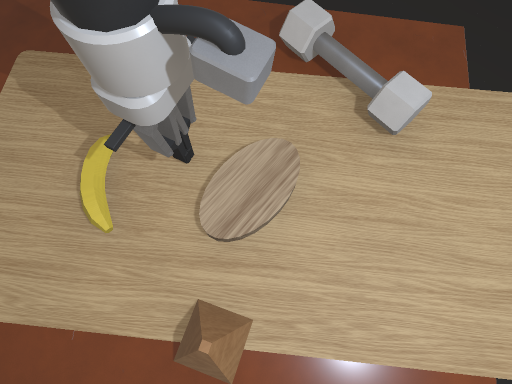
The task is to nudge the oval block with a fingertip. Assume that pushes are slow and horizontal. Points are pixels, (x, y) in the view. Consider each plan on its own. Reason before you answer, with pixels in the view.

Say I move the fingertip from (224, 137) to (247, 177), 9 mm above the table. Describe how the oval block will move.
Center of mass: (251, 188)
Looking along the push, its line passes 2 mm left of the center of mass.
That leaves almost no lever to turn it.
Answer: It slides along with almost no turn.

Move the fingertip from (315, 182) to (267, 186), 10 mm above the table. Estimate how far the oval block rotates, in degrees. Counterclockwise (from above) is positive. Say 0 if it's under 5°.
Center of mass: (251, 188)
The line of the push goes through the center of mass.
That leaves almost no lever to turn it.
Answer: 0

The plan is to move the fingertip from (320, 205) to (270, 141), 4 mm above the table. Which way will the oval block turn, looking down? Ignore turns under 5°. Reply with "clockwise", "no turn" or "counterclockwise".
Center of mass: (251, 188)
Looking along the push, its line passes 50 mm right of the center of mass.
Pushing on the right turns it counterclockwise.
Answer: counterclockwise

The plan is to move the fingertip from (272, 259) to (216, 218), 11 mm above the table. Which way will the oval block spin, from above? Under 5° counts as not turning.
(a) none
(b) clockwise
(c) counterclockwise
Center of mass: (251, 188)
Looking along the push, its line passes 48 mm left of the center of mass.
Pushing on the left turns it clockwise.
Answer: b

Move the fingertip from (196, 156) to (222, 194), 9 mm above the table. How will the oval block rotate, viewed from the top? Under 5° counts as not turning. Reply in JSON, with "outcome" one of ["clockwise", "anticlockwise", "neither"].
Center of mass: (251, 188)
Looking along the push, its line passes 29 mm right of the center of mass.
Pushing on the right turns it counterclockwise.
Answer: {"outcome": "anticlockwise"}

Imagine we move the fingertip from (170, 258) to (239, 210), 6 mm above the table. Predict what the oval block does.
Center of mass: (251, 188)
Looking along the push, its line passes 12 mm right of the center of mass.
Pushing on the right turns it counterclockwise.
Answer: It slides, and turns counterclockwise by about 10° (seen from above).

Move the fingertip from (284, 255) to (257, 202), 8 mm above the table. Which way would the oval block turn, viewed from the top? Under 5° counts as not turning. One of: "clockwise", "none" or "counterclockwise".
Center of mass: (251, 188)
Looking along the push, its line passes 1 mm left of the center of mass.
That leaves almost no lever to turn it.
Answer: none

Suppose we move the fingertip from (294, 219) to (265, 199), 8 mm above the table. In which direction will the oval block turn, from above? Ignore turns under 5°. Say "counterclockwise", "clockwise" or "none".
Center of mass: (251, 188)
Looking along the push, its line passes 2 mm left of the center of mass.
That leaves almost no lever to turn it.
Answer: none
